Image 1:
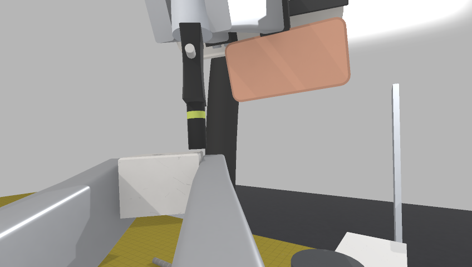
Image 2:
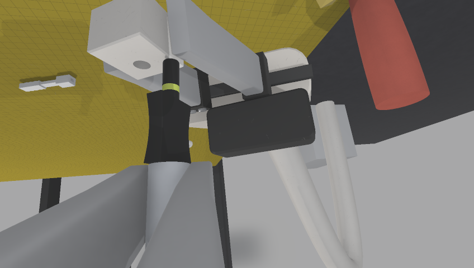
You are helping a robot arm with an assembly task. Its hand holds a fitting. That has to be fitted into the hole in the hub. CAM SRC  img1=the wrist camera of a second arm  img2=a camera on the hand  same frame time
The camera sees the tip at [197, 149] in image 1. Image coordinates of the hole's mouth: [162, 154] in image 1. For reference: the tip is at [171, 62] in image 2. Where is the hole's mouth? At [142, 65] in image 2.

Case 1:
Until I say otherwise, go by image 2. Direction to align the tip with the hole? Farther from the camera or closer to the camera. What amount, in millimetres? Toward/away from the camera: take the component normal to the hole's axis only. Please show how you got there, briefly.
Image 2: tip at [171, 62], hole at [142, 65]
Image 1: tip at [197, 149], hole at [162, 154]
Let g be the gap along the axis, d the offset away from image 2's camera, and s the offset to the right in image 2
s ≈ 9.5 mm
In image 2 it looks -2.2 mm out along the axis: 0.87 g + 0.49 d - 0.03 s = -2.2
In image 1 it looks 10.3 mm across the axis (right is positive): -0.81 d + 0.59 s = 10.3
Solving: g = 1.1 mm, d = -5.8 mm
Answer: 5.8 mm farther
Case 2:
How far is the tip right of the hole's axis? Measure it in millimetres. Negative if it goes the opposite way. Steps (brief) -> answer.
Tip at [171, 62], hole at [142, 65]
Gap along the axis ≈ 1.1 mm
Pushed straight in, it lands at [171, 59]
Its miss has a component of 29.2 px right
Scale that way ≈ 3.09 px/mm
Offset = 29.2 / 3.09 = 9.4 mm
Answer: 9.4
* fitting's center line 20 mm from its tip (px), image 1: [194, 83]
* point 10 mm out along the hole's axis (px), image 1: [160, 121]
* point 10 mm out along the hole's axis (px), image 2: [140, 91]
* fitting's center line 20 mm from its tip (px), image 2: [170, 118]
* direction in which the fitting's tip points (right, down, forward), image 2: [-0.06, -0.97, 0.25]
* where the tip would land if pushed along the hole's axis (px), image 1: [197, 152]
